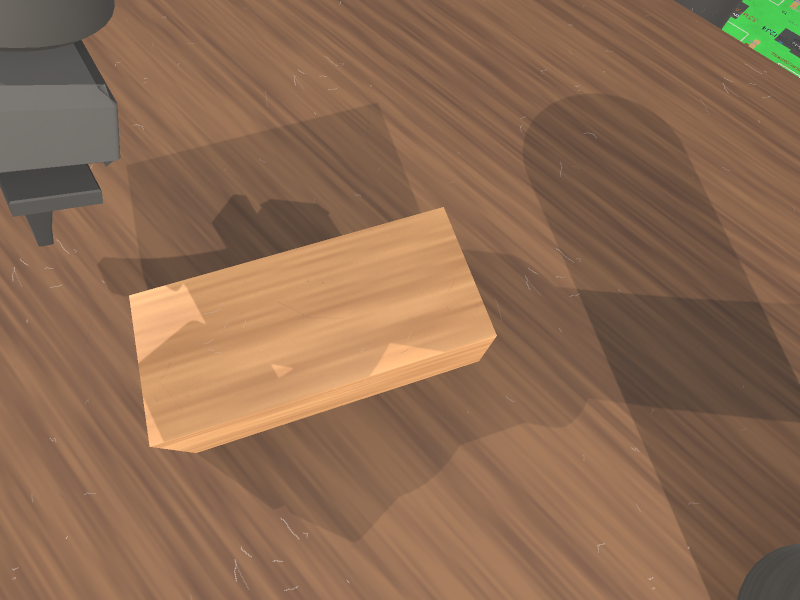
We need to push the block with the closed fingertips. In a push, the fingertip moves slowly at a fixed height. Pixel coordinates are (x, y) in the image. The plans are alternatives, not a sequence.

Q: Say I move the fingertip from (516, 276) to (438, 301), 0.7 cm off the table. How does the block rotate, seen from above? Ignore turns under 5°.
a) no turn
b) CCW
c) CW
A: a

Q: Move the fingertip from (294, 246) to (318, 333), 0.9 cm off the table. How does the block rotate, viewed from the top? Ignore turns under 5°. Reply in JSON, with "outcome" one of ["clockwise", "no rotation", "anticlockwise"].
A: {"outcome": "no rotation"}

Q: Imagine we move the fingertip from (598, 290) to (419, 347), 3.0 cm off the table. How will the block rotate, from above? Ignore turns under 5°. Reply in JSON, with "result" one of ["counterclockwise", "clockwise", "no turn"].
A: {"result": "clockwise"}

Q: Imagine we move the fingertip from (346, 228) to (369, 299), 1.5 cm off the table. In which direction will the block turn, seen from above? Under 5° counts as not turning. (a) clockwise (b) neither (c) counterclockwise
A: a

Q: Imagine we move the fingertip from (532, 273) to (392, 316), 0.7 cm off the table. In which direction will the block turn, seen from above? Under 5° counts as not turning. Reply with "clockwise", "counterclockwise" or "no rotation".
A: no rotation

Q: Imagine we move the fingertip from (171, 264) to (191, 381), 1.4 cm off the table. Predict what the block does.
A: It slides, and turns counterclockwise by about 30° (seen from above).

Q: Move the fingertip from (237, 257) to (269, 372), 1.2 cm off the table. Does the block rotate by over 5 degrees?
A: Yes

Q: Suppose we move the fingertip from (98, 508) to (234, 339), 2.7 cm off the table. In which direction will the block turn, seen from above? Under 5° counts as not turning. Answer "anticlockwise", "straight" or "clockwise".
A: clockwise

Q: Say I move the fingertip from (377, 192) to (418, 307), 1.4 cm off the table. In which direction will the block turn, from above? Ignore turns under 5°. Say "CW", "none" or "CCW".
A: CW
